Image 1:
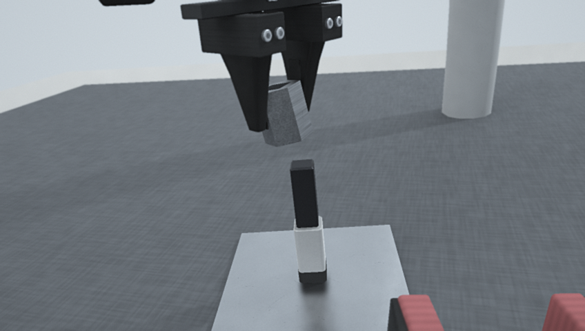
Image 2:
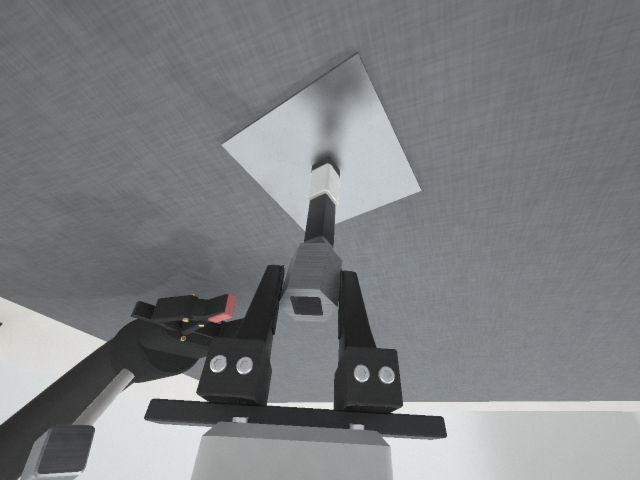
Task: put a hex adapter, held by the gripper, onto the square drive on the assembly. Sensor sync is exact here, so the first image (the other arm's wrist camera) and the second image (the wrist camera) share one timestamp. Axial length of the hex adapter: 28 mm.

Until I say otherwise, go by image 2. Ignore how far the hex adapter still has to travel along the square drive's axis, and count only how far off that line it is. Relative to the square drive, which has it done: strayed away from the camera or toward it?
toward
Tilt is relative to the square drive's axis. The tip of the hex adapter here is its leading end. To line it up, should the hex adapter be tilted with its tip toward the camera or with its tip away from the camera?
Tilt it 8° with its tip toward the camera.
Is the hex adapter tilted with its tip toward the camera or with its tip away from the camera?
It's tilted 8° with its tip away from the camera.
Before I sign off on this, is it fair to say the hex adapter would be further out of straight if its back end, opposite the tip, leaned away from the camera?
No
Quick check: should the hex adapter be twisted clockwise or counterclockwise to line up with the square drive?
counterclockwise
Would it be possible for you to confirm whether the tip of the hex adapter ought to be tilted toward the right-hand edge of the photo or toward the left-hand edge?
It ought to be tilted toward the left-hand edge.
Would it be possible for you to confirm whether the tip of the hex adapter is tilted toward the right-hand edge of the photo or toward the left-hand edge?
It is tilted toward the right-hand edge.
